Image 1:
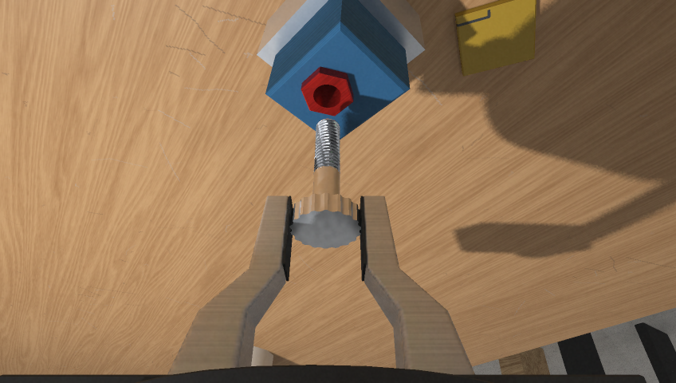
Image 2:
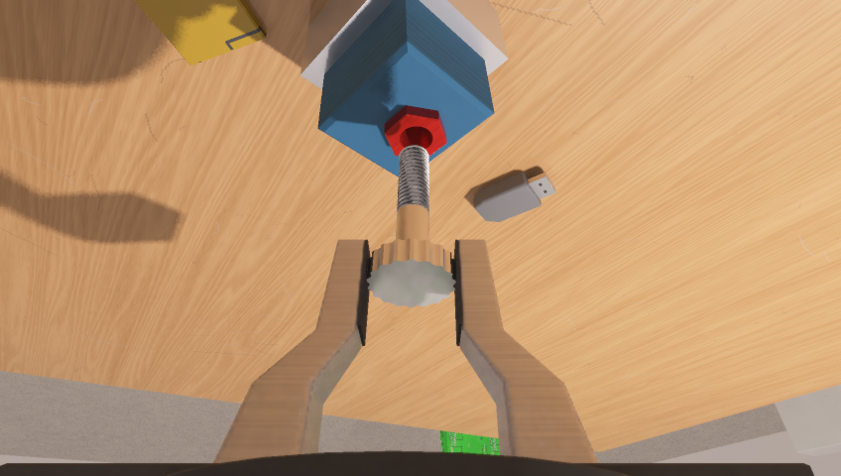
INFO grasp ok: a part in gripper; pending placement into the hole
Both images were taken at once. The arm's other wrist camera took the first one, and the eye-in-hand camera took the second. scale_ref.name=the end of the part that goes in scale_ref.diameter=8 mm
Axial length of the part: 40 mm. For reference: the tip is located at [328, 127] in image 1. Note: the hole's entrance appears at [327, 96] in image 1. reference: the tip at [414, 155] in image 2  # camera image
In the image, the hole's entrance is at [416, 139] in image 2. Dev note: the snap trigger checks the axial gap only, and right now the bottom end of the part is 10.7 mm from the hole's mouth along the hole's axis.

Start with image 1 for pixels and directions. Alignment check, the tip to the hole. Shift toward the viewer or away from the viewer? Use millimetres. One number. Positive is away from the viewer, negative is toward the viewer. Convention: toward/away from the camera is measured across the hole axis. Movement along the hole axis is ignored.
-4

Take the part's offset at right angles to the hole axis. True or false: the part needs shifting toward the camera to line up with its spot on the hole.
True

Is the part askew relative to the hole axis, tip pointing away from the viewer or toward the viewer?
toward

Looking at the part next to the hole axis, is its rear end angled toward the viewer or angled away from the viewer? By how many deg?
away, 2°

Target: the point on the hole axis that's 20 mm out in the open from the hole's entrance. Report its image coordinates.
[323, 136]

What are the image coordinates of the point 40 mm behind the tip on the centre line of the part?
[325, 230]

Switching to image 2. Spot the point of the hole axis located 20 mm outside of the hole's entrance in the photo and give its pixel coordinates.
[418, 192]

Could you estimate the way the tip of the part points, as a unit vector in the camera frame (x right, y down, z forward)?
[0.00, -0.79, 0.61]

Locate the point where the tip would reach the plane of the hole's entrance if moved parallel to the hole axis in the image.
[413, 127]

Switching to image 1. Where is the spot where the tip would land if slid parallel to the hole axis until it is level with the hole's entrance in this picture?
[329, 106]

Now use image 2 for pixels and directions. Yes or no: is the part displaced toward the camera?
Yes
